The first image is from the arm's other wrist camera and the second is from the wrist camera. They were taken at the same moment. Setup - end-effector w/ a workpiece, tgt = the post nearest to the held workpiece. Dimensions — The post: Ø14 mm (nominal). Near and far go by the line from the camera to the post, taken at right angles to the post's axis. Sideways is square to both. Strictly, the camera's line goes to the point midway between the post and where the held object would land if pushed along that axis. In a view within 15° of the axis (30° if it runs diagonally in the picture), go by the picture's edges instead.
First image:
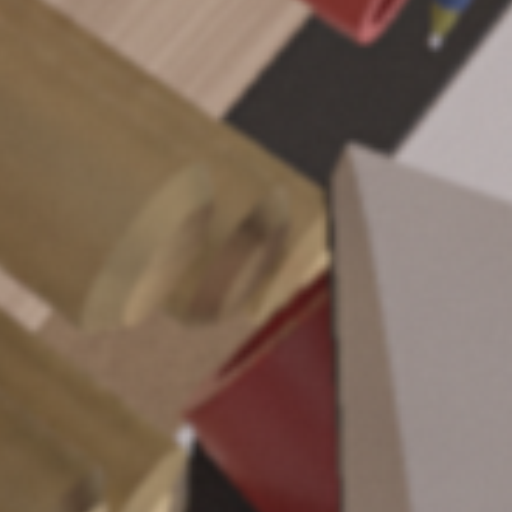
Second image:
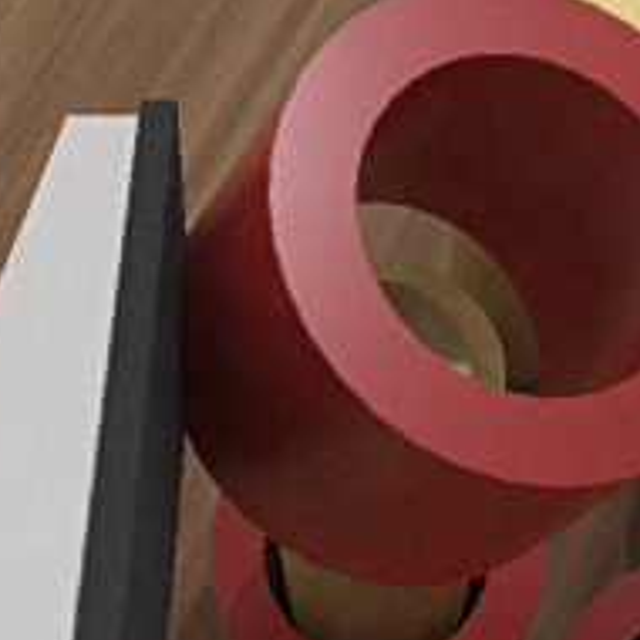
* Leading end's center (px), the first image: (292, 309)
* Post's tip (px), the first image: (255, 271)
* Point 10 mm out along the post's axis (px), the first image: (355, 343)
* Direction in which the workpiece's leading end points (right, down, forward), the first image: [-0.66, -0.74, 0.09]
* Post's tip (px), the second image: (377, 369)
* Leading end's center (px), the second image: (391, 352)
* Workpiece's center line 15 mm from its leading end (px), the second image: (499, 249)
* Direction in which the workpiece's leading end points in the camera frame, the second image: [-0.33, 0.43, 0.84]
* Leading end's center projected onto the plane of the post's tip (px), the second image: (391, 373)
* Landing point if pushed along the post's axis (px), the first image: (250, 279)
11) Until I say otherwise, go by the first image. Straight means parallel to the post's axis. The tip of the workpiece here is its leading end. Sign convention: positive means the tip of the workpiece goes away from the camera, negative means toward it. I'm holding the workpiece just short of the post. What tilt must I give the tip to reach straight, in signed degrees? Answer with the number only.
14
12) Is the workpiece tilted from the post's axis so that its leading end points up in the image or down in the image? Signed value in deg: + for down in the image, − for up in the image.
-13
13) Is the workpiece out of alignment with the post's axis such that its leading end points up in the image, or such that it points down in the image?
Up
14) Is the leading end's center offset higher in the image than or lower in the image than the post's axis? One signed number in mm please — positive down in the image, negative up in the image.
0.7
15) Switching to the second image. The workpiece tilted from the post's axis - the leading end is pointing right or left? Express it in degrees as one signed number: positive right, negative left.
-19
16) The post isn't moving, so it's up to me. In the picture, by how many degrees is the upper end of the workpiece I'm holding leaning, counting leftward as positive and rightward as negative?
-19°
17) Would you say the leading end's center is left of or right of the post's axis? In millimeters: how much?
Right, 0.7 mm
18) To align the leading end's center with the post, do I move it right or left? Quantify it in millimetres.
Left, 0.7 mm
